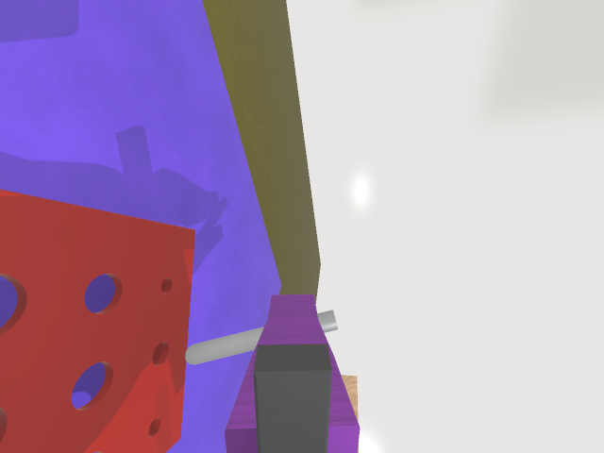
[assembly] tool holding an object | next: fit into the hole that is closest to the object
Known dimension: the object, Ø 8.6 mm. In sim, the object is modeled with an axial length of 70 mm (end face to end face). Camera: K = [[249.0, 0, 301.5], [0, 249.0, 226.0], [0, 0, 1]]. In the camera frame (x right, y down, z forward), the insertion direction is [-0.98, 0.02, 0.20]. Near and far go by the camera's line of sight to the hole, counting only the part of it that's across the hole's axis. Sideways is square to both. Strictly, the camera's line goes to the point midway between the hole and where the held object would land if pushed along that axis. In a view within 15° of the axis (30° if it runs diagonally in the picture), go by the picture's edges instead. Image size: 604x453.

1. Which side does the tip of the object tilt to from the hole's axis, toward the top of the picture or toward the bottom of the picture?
down

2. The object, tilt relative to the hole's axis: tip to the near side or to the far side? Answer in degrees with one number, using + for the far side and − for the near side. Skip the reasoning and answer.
-3

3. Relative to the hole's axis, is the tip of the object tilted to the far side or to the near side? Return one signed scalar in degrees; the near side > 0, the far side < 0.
3

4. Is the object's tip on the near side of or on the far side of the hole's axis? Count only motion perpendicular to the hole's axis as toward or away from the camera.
far side

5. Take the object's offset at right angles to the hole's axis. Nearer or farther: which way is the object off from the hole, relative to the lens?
Farther

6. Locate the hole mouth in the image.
[161, 353]

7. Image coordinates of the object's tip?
[186, 356]

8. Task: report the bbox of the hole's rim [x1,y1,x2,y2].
[152, 341, 168, 365]

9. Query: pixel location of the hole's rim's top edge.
[164, 341]

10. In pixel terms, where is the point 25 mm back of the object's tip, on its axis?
[239, 343]

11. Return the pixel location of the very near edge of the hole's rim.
[153, 352]

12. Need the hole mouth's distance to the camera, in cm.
14.4 cm

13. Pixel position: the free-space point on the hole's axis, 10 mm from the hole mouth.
[180, 355]

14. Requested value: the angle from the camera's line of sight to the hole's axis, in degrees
52

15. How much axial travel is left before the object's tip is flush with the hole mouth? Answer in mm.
12.6 mm

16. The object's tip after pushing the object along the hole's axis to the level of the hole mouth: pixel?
[162, 353]

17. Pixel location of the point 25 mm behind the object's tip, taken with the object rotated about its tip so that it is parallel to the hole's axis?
[237, 361]
